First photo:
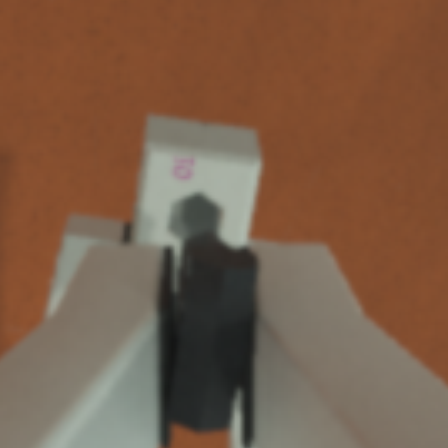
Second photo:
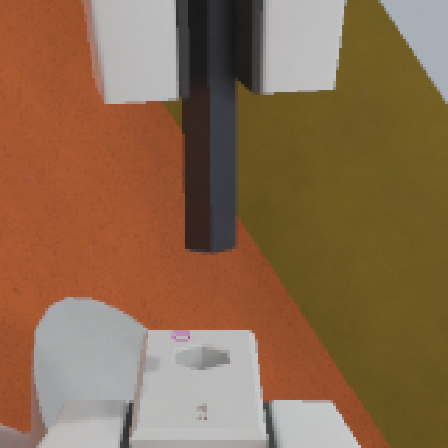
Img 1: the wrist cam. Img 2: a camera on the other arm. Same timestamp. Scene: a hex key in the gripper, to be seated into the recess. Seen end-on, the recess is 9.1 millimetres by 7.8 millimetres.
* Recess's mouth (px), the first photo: (194, 219)
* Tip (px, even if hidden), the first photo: (204, 256)
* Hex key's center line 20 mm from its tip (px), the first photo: (204, 308)
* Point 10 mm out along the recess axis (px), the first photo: (195, 241)
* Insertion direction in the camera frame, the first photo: [0.04, -0.38, 0.92]
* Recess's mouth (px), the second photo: (201, 356)
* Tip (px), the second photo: (210, 246)
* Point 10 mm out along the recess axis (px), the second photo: (201, 292)
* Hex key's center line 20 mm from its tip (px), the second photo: (208, 99)
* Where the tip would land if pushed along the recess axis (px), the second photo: (209, 355)
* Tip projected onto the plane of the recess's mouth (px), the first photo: (203, 219)
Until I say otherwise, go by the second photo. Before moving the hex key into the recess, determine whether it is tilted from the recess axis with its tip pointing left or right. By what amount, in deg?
1° right
